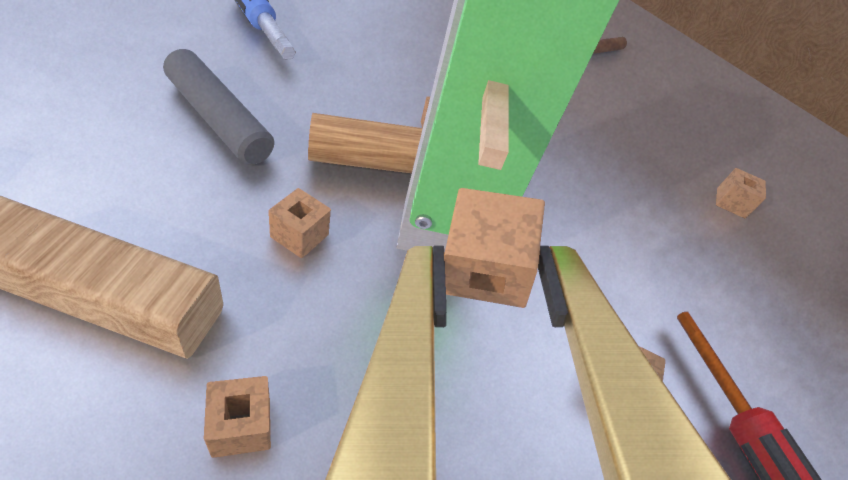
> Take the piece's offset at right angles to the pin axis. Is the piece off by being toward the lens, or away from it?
Toward the lens, 4.0 mm.
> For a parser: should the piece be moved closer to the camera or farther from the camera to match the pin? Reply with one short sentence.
It should be moved farther from the camera.
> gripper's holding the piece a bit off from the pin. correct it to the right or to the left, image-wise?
to the left
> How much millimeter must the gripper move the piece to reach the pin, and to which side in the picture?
1.5 mm to the left
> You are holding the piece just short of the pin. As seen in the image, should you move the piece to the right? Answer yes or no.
No
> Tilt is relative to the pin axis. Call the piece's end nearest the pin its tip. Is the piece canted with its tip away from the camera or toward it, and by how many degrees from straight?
Tip toward the camera, 9°
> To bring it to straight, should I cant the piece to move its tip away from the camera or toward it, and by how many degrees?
Tip away from the camera, 9°
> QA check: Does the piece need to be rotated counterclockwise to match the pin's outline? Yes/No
No
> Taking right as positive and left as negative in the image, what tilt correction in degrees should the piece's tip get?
-7°
